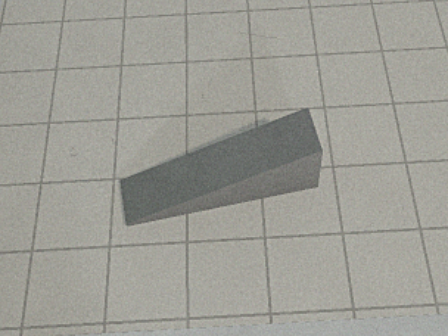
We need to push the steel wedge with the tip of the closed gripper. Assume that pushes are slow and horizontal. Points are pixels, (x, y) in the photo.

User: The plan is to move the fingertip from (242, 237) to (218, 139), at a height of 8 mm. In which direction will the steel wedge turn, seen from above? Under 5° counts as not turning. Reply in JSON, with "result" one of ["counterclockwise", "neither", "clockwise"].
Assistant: {"result": "clockwise"}

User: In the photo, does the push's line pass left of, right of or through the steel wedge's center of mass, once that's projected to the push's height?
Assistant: Left of it

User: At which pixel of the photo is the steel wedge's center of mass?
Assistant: (244, 167)

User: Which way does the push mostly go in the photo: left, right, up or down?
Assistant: up
